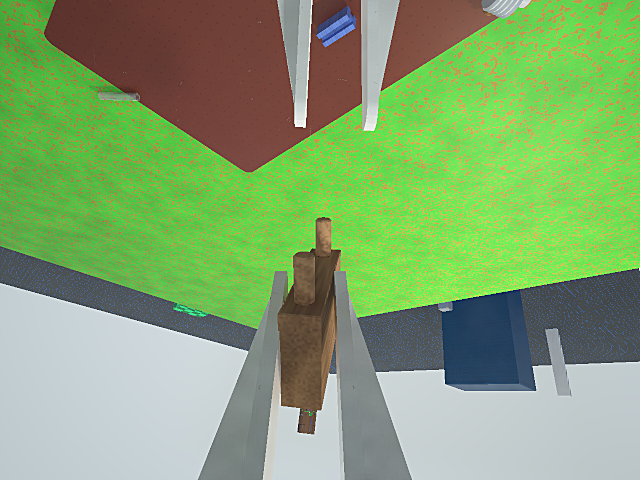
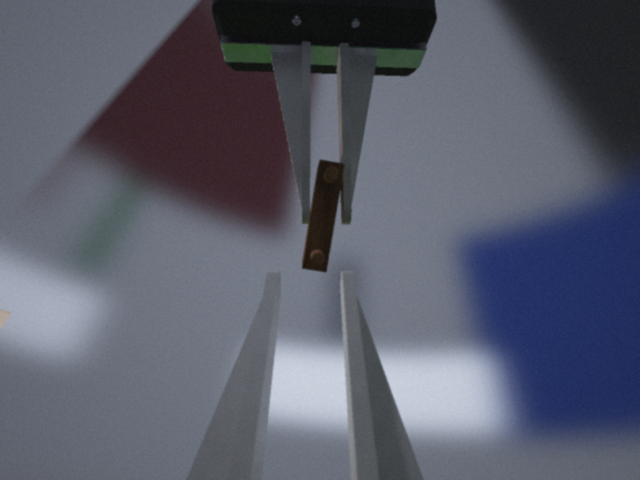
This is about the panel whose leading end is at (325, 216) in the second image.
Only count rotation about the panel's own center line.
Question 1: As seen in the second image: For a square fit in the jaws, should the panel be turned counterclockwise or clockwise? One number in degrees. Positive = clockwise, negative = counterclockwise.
-9
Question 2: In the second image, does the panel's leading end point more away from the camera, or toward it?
toward
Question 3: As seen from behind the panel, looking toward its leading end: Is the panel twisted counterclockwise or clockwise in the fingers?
counterclockwise
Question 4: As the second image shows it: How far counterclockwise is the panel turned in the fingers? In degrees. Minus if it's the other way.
-9
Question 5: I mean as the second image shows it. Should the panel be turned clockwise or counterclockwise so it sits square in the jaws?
counterclockwise
